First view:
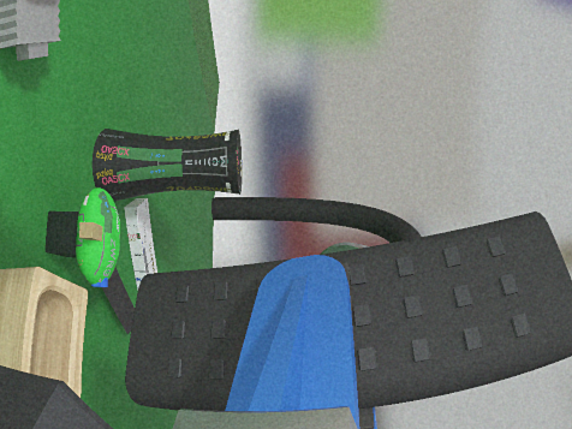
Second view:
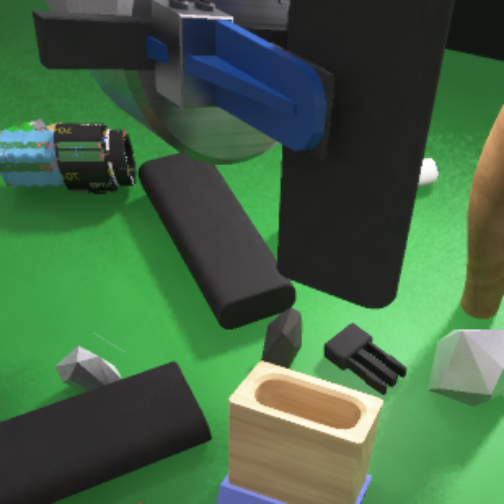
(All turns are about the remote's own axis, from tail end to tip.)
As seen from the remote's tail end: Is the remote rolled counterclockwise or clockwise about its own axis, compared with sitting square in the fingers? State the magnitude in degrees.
25.7° counterclockwise
